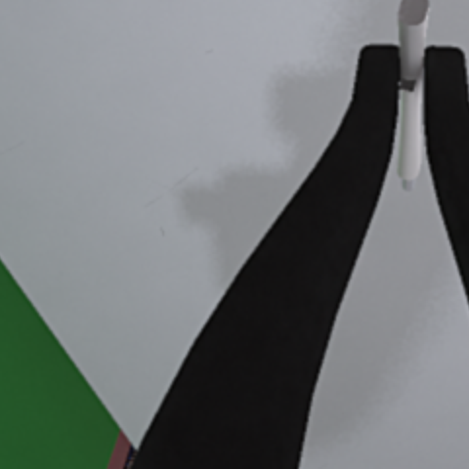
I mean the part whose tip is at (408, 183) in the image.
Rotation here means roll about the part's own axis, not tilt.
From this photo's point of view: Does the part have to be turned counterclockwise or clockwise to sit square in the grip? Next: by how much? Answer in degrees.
counterclockwise, 10°
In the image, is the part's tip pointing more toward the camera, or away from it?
away
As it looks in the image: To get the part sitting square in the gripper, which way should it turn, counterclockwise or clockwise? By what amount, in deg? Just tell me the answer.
counterclockwise, 10°
